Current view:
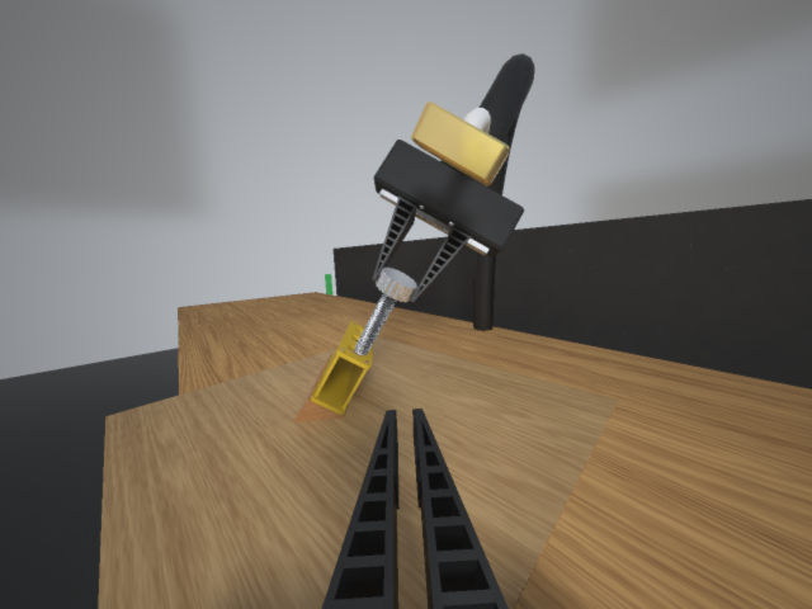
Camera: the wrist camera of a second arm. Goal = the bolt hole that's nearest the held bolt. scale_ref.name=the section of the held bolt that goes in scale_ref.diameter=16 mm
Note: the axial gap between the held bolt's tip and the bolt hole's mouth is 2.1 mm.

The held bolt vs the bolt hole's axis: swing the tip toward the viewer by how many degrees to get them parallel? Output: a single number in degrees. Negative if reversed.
15
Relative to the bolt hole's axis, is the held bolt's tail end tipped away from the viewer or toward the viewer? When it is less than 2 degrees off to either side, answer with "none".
toward
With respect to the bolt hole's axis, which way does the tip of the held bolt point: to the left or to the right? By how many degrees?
right, 1 degree
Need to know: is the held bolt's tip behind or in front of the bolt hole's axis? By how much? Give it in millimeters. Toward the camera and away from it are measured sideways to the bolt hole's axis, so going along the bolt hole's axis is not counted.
Unclear from this view: probably between 13 mm in front and 5 mm behind. A closer look or another angle would help.
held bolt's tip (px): (360, 351)
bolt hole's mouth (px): (356, 350)
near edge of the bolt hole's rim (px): (354, 352)
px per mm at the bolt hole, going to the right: 0.9
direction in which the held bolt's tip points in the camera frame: [-0.46, 0.81, 0.36]
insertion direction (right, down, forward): [-0.50, 0.86, 0.10]
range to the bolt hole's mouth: 32.5 cm
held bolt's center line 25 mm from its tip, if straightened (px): (371, 331)
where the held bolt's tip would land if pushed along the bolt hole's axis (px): (359, 352)
